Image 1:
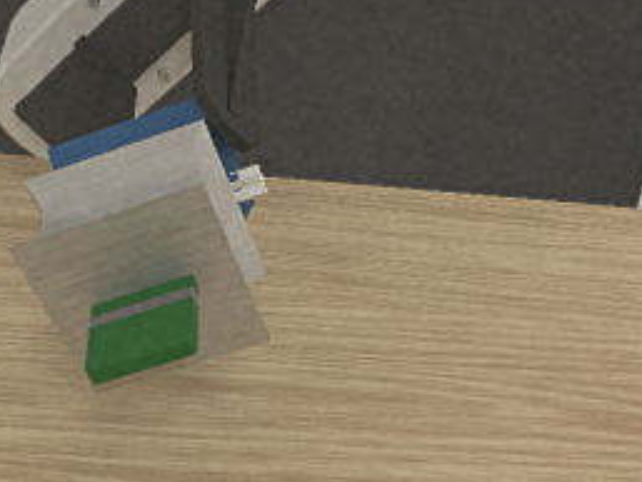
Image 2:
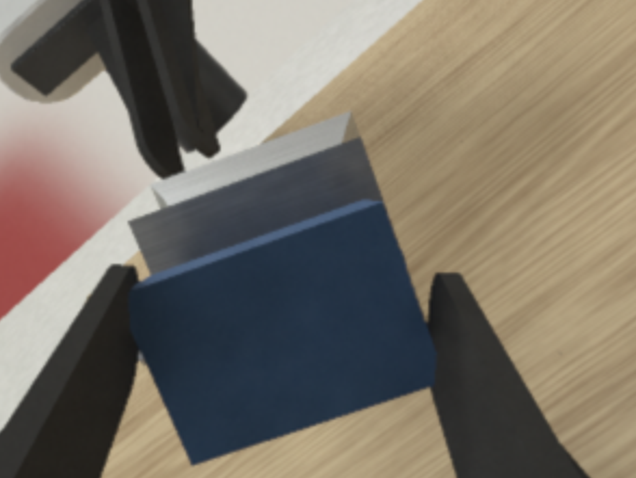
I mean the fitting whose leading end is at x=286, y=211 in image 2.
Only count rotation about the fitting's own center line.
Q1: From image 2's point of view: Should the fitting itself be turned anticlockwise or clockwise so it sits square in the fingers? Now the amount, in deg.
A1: Clockwise, 22 degrees

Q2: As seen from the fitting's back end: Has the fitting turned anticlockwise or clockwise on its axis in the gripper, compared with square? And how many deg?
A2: Anticlockwise, 22 degrees

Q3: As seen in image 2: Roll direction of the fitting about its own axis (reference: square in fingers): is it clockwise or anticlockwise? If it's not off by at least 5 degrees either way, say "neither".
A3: Anticlockwise

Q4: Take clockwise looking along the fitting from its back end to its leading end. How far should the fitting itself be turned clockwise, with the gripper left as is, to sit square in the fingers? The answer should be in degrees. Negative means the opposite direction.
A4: 22
